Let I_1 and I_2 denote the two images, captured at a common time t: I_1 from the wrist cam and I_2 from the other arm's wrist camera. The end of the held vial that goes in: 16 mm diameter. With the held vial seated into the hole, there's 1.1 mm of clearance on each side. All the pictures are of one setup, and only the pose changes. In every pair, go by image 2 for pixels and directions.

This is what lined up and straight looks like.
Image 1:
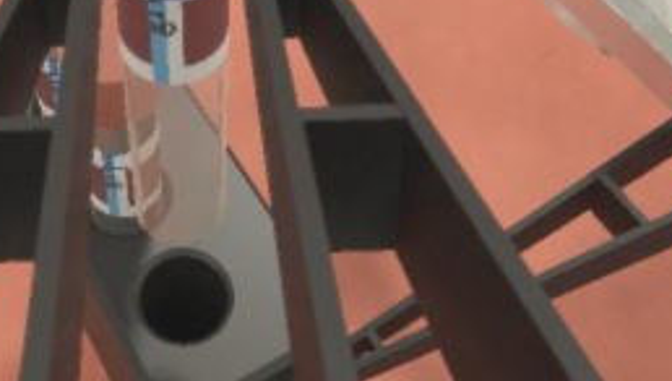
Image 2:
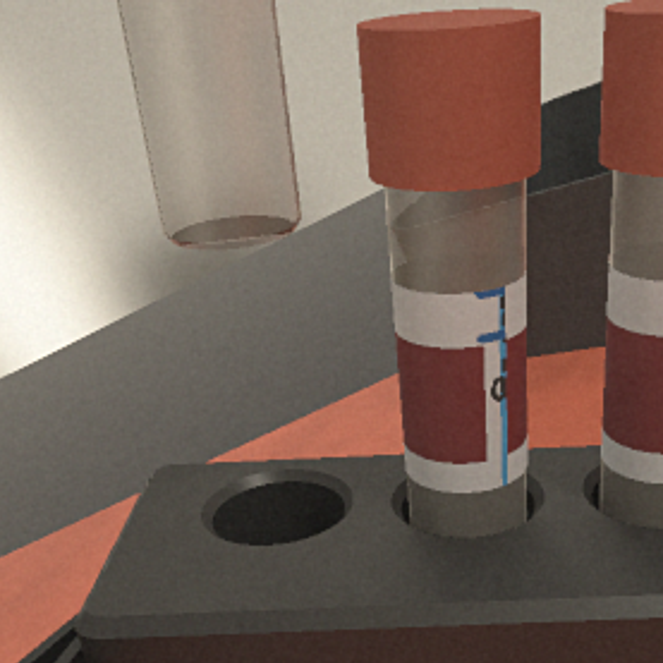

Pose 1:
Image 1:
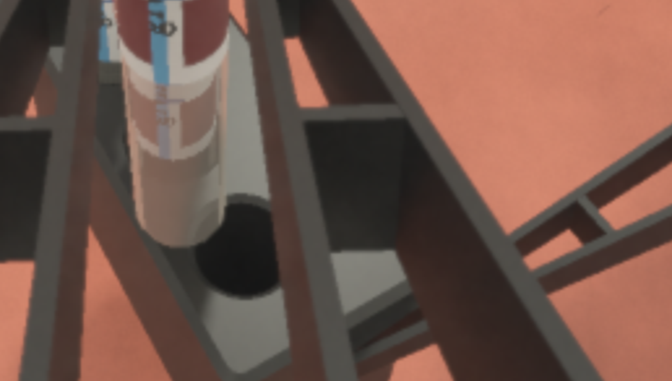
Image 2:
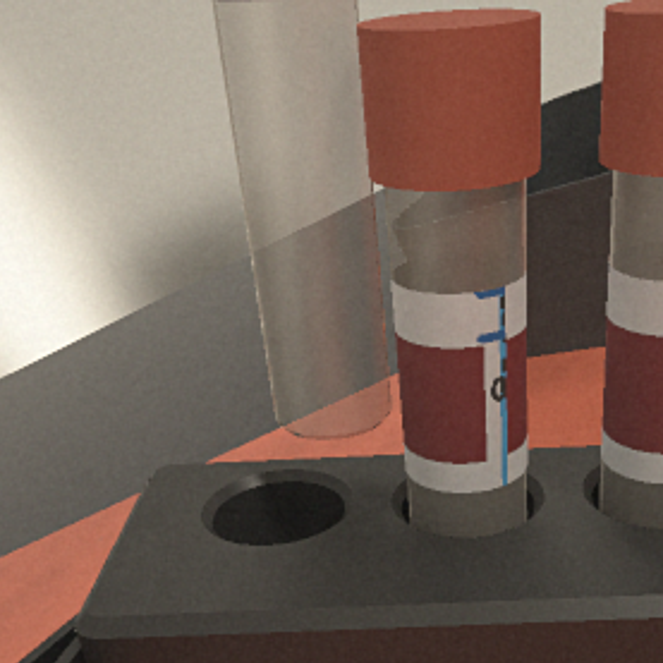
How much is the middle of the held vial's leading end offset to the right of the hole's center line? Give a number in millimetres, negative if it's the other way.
9.3
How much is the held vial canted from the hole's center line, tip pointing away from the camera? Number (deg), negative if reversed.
0

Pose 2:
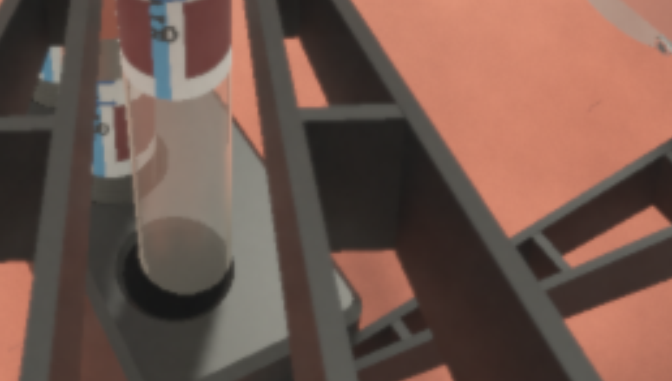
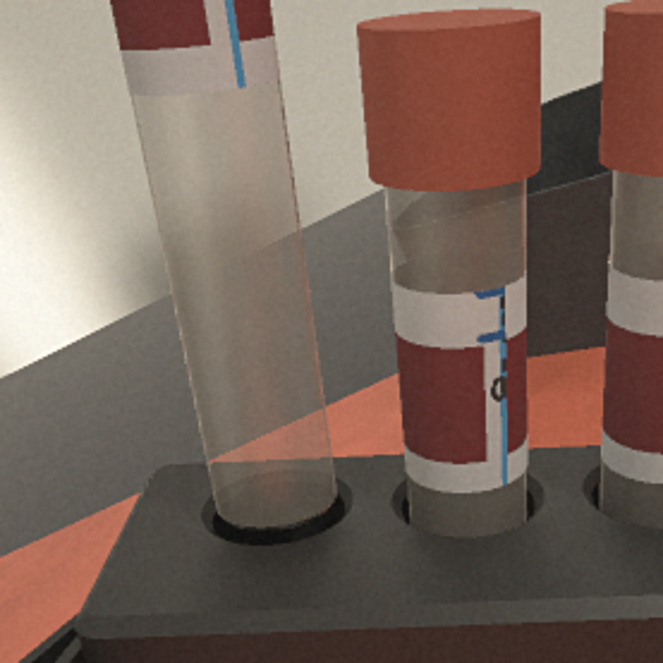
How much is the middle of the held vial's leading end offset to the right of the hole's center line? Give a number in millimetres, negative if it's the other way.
0.0
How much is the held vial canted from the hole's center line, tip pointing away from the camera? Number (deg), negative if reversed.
-2

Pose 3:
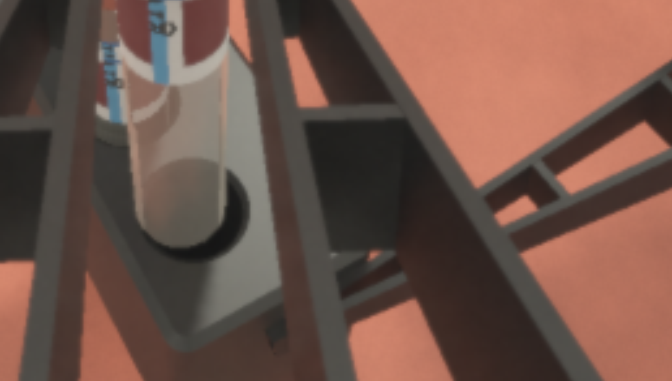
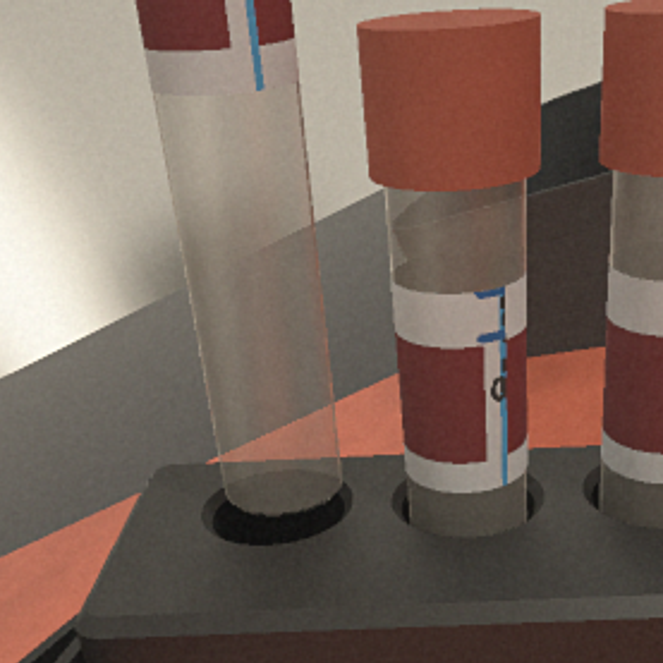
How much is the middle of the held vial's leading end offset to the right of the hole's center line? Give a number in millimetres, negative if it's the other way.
1.3
